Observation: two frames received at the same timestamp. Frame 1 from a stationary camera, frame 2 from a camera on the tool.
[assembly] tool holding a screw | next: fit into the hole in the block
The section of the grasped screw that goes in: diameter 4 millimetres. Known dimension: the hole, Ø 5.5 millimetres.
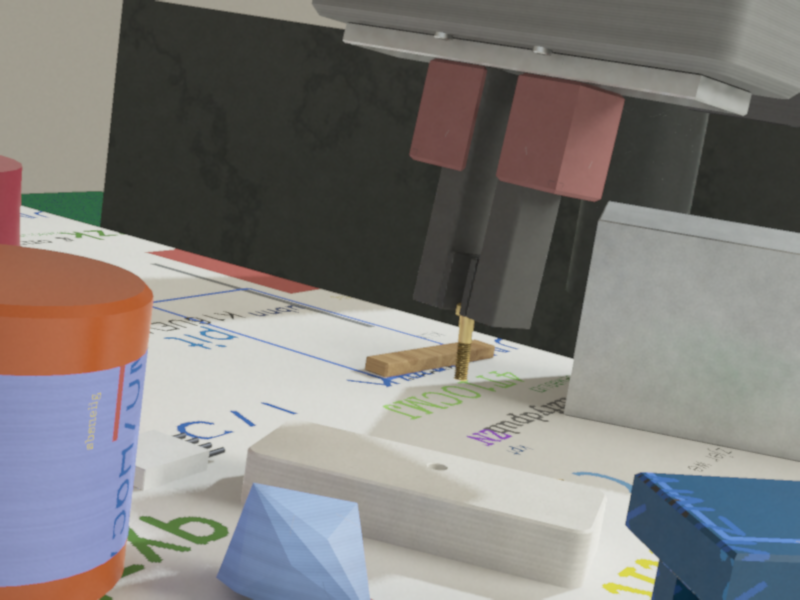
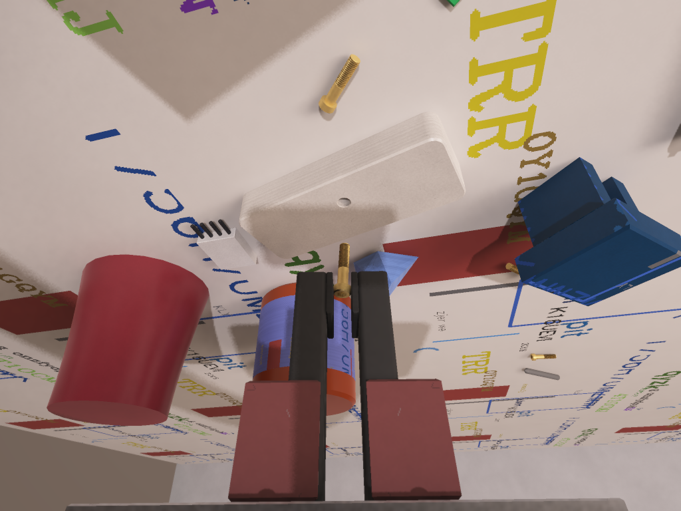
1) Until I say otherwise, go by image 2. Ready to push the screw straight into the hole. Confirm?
Not yet. Tilt the screw's rear end 4 degrees to the right, pivoting on its tip. Shift the screw 3.8 mm further from the camera. Then guide it straight in.
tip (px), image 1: (460,379)
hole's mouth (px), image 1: (437,466)
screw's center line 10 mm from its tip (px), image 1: (464,343)
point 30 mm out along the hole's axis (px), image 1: (454,362)
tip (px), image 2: (344,245)
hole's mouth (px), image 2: (343,202)
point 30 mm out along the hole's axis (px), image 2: (345,262)
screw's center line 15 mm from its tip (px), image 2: (342,279)
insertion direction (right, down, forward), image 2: [-0.01, -0.83, 0.56]
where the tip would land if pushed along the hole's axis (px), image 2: (343,196)
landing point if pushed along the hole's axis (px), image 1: (446,464)
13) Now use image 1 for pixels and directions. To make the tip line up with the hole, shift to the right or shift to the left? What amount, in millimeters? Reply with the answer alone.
2.5 mm left
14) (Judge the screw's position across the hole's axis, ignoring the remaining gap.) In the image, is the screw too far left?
No
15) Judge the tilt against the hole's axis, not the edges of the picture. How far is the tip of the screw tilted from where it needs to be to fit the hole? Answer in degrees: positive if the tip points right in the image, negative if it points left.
+3°
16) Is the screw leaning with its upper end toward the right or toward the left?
Its upper end is leaning toward the left.
